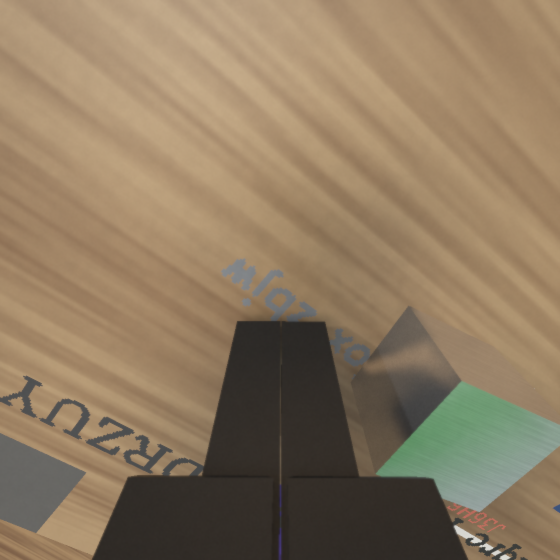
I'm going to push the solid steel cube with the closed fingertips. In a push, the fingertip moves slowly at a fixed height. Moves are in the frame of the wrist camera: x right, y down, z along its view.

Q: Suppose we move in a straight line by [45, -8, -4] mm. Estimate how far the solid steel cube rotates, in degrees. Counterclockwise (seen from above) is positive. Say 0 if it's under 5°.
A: -39

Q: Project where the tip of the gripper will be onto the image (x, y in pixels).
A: [436, 325]

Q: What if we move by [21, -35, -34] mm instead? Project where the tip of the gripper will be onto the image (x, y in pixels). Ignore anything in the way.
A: [387, 207]
